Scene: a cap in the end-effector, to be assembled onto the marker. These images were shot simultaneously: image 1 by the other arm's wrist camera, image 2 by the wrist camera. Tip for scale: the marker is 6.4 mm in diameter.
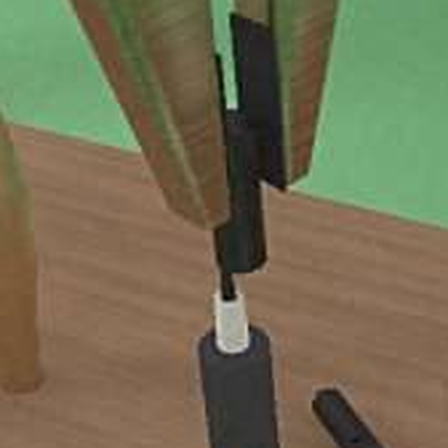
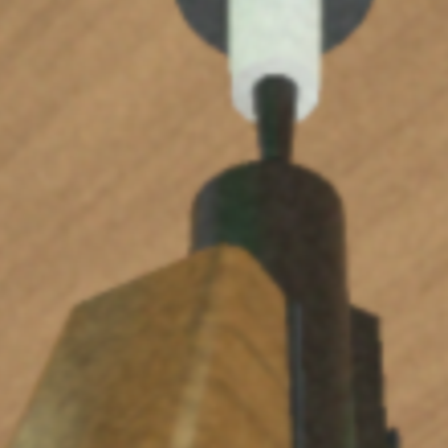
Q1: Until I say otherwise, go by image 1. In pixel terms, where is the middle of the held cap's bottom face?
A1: (241, 260)
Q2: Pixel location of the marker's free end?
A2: (225, 265)
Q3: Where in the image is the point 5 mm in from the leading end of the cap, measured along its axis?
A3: (239, 238)
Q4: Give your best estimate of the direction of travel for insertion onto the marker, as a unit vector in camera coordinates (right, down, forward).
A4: [0.06, 0.81, 0.58]
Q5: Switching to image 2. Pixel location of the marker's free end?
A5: (275, 170)
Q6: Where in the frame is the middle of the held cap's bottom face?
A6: (267, 215)
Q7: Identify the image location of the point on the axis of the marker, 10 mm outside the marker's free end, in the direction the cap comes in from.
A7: (276, 283)
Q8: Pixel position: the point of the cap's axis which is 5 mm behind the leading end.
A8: (267, 271)
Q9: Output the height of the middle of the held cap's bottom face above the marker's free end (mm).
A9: 0.8 mm
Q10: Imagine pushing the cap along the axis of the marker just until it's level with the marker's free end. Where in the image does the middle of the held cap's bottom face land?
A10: (267, 207)
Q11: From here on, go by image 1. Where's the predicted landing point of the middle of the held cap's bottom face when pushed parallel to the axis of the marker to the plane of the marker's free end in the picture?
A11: (241, 263)
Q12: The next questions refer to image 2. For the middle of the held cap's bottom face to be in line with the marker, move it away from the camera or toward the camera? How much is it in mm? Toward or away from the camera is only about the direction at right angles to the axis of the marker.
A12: toward, 3.1 mm
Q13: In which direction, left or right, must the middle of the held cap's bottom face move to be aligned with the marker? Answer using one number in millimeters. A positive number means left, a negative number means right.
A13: -0.5
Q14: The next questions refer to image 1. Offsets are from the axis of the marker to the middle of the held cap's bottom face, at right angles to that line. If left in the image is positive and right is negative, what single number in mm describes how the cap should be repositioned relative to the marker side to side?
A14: +3.2 mm
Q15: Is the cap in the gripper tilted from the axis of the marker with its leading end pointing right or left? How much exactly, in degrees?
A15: 0°
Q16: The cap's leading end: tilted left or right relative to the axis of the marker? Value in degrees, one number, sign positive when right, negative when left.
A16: 0
